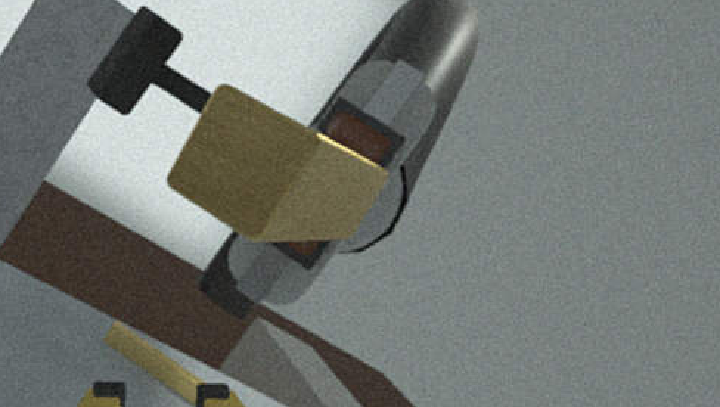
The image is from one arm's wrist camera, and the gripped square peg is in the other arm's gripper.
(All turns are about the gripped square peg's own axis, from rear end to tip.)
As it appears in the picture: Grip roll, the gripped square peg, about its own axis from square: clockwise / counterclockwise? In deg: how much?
counterclockwise, 4°
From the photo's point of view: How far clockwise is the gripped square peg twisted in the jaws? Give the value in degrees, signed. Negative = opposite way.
-4
